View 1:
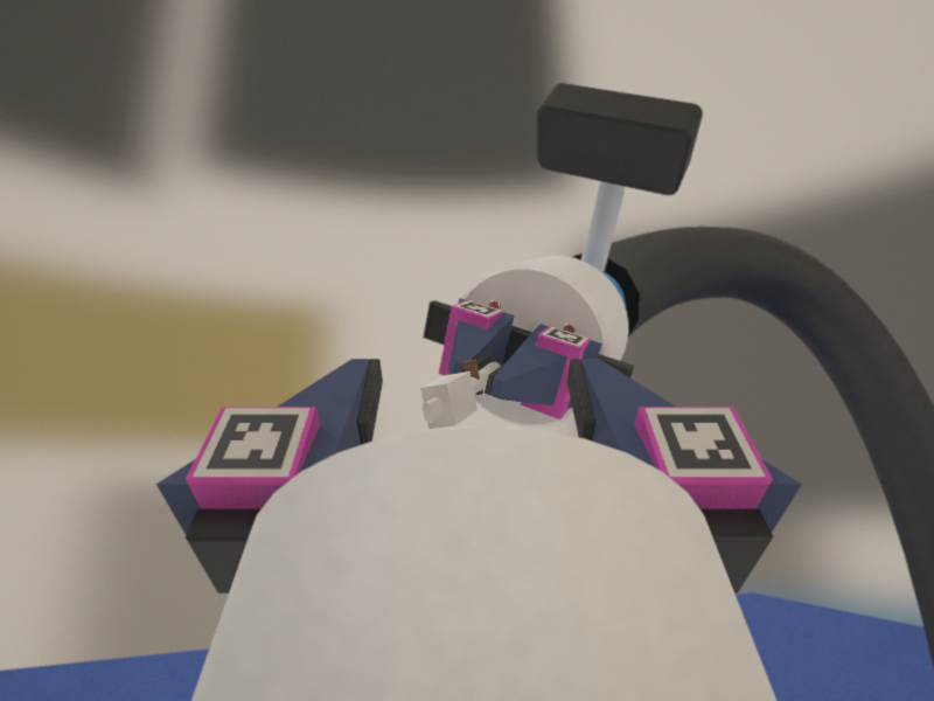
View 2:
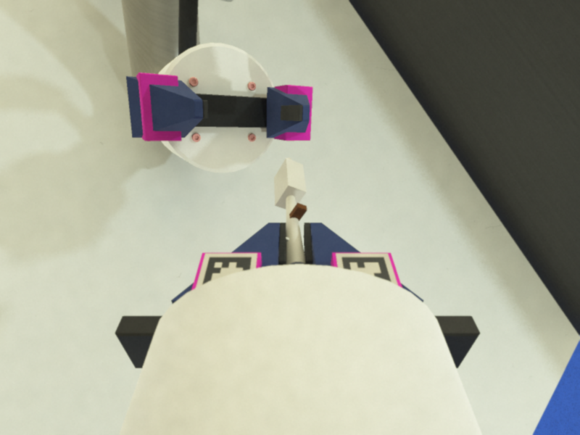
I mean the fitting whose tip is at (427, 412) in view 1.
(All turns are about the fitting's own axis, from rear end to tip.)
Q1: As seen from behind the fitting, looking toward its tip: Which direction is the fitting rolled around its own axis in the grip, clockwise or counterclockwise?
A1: Clockwise
